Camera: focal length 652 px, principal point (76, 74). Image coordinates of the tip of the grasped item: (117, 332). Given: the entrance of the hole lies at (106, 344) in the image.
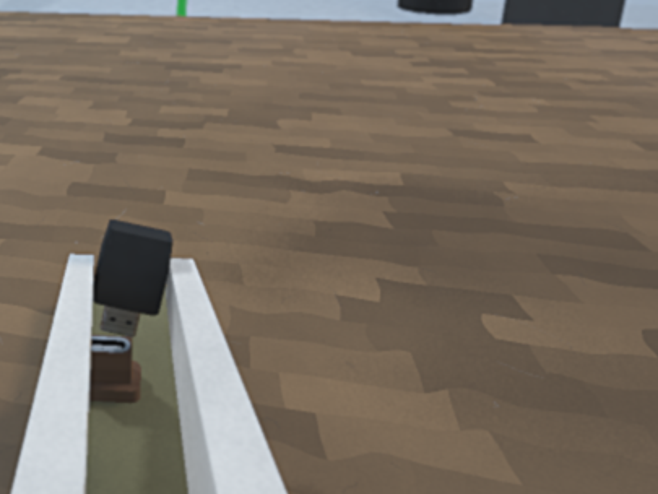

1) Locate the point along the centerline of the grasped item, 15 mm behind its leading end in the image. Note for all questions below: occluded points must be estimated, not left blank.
(131, 269)
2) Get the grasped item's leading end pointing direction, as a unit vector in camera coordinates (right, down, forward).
[-0.20, 0.97, 0.11]
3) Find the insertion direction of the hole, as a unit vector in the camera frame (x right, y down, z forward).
[0.02, 0.96, 0.28]
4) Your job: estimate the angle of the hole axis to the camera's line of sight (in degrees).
51°
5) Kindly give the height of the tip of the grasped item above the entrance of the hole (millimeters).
3 mm
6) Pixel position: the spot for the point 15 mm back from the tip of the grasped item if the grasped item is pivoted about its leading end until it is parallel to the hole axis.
(117, 273)
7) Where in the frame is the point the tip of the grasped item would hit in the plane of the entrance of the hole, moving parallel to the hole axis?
(117, 342)
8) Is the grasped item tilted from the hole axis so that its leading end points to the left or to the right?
Left
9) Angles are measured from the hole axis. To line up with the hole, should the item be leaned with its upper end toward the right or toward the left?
Its upper end should be leaned toward the left.
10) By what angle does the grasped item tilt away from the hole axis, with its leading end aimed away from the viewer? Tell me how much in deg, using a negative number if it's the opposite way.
-10
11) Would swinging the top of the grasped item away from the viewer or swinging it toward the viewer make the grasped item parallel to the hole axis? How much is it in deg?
Toward, 10°
